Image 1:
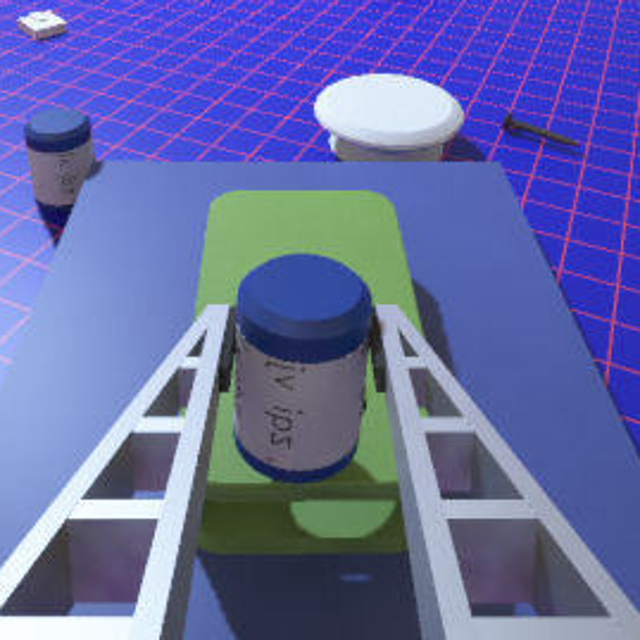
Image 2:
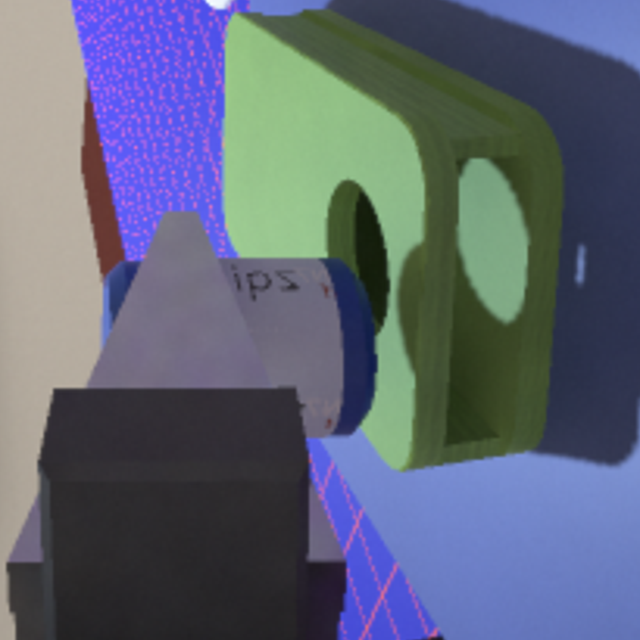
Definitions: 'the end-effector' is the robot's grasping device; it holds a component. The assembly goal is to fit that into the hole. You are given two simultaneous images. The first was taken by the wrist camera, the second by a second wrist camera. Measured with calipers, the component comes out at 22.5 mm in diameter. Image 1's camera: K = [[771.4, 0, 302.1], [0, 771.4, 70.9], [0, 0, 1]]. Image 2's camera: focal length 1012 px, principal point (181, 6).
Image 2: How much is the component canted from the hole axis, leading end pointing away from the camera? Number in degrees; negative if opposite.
-5
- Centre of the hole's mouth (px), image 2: (355, 258)
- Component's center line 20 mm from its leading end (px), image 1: (301, 348)
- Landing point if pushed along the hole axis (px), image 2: (407, 337)
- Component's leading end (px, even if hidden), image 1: (295, 440)
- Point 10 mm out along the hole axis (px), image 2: (292, 264)
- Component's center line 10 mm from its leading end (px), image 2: (280, 345)
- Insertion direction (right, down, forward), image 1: [-0.02, 0.90, 0.43]

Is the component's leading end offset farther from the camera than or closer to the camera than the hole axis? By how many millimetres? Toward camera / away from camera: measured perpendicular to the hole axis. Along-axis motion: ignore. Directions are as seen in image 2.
14.0 mm closer

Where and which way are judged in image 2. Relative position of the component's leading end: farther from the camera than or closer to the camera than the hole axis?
Closer
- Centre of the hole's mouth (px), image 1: (310, 390)
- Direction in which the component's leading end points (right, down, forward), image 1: [-0.05, 0.94, 0.33]
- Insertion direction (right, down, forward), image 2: [0.97, -0.04, 0.23]
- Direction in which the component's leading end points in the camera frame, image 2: [0.99, 0.02, 0.13]
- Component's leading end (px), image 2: (354, 343)

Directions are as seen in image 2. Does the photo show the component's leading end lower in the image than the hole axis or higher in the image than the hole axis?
Lower

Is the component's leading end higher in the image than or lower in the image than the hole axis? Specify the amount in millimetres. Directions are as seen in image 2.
11.5 mm lower
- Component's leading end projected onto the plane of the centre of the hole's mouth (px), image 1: (295, 468)
